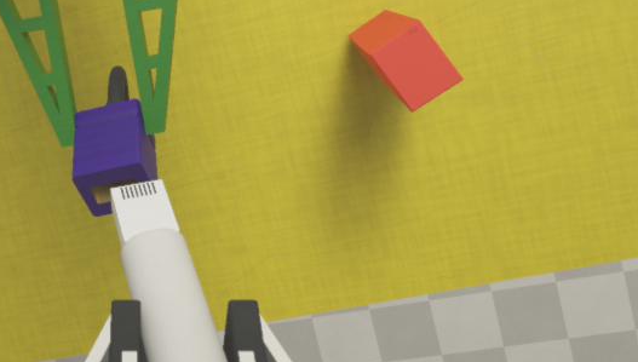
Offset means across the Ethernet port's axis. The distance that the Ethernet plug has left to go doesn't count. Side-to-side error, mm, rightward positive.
4.7 mm
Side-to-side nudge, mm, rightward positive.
-4.7 mm
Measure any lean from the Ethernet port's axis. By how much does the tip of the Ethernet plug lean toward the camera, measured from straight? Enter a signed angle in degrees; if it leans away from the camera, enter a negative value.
-4.6°
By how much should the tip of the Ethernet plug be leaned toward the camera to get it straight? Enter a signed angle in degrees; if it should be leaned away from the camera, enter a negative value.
4.6°
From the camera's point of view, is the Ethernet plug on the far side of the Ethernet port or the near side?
The near side
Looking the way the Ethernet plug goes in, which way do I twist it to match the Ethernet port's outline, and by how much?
Counterclockwise, 16.6°
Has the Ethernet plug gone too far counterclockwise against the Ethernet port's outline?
No
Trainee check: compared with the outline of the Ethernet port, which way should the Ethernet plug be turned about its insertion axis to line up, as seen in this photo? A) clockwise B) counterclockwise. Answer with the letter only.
B
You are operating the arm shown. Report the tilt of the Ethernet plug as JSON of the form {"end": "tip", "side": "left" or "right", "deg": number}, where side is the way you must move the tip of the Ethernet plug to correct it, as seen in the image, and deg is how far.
{"end": "tip", "side": "right", "deg": 11.1}
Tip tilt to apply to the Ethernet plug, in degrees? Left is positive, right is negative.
-11.1°
